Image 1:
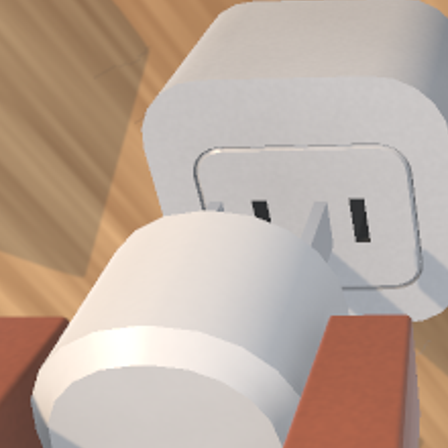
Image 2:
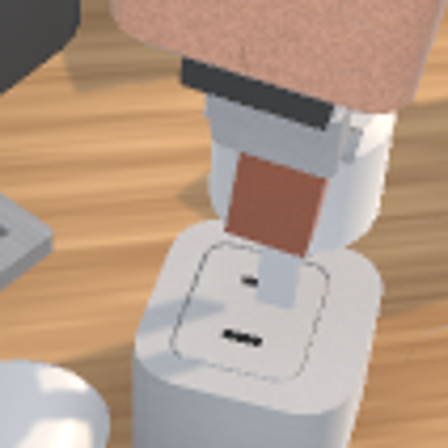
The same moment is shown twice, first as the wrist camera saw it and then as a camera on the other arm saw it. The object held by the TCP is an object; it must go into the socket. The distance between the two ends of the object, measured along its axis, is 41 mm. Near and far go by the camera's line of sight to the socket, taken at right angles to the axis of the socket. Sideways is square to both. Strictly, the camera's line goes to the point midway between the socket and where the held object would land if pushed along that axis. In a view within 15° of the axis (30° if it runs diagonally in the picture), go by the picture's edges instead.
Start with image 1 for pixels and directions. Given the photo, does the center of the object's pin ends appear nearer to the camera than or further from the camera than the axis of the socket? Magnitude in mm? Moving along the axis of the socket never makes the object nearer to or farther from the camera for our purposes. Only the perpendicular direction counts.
Nearer, 2.8 mm
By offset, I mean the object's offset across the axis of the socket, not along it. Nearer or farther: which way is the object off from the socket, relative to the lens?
Nearer
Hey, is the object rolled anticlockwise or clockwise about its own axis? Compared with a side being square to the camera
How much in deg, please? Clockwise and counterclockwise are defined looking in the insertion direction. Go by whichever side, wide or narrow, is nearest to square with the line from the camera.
Anticlockwise, 28°
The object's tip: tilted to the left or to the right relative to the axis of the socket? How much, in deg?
0°
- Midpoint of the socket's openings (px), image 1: (311, 221)
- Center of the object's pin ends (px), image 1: (273, 221)
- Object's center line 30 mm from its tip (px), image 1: (204, 380)
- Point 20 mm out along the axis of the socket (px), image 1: (278, 312)
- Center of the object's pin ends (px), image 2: (284, 276)
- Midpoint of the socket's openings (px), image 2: (251, 310)
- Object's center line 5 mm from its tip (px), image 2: (287, 256)
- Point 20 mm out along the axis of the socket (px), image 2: (260, 228)
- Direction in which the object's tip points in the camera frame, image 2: [-0.06, 0.61, 0.79]
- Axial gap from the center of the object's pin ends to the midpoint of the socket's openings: 7.3 mm
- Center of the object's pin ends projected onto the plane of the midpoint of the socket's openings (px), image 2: (281, 305)
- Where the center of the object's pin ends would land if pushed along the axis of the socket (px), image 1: (285, 192)
